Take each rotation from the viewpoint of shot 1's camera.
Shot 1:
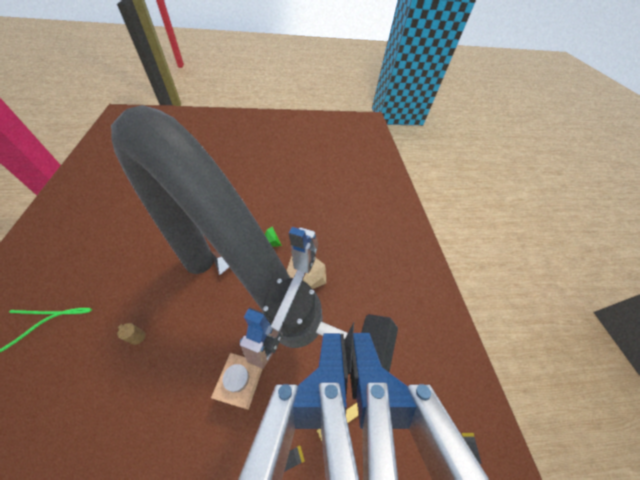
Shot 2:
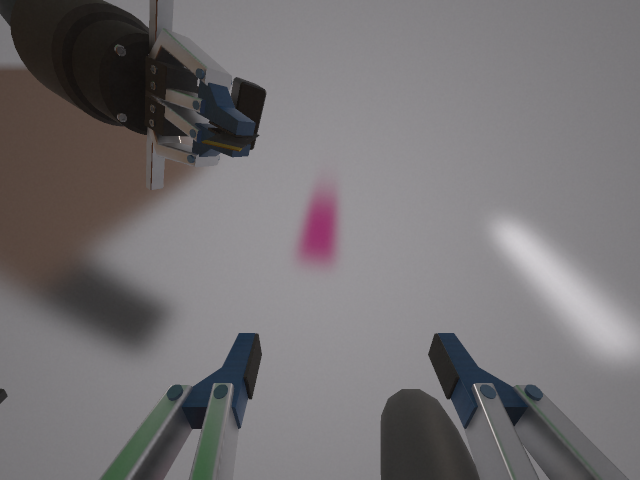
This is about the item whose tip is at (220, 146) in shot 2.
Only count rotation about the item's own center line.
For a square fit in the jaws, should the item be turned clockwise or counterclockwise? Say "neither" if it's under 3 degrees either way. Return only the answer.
Counterclockwise
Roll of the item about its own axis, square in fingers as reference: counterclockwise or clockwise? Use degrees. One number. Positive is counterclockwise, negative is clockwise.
-9
